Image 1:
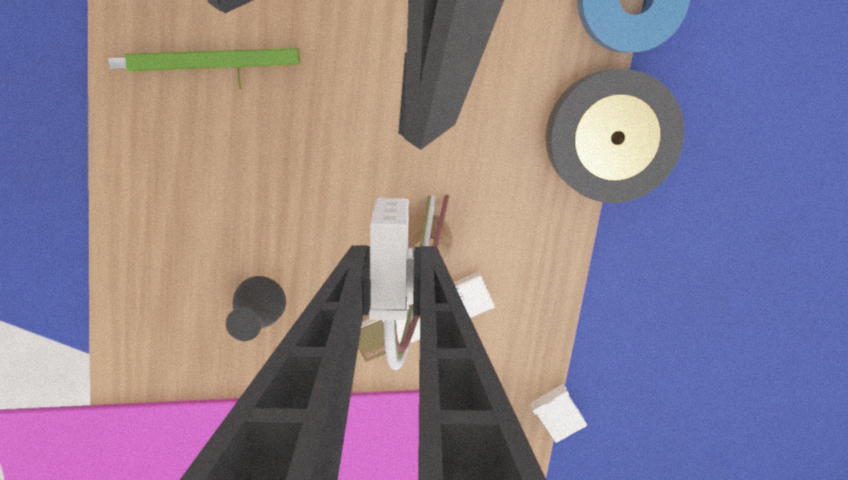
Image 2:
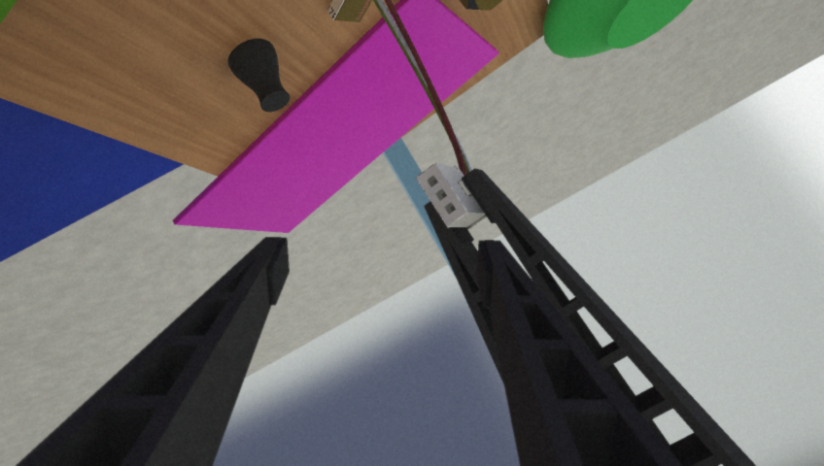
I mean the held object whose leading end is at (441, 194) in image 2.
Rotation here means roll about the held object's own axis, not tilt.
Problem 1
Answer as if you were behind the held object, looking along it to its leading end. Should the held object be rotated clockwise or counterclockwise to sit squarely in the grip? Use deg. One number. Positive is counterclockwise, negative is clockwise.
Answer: 0
